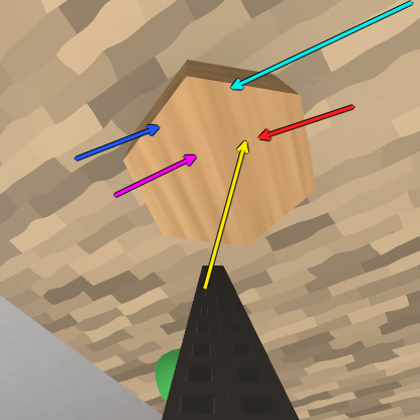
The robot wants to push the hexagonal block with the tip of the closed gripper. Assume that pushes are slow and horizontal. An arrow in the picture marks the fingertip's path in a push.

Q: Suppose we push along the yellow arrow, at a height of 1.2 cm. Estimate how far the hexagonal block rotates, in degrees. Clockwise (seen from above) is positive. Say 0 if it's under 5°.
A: -23
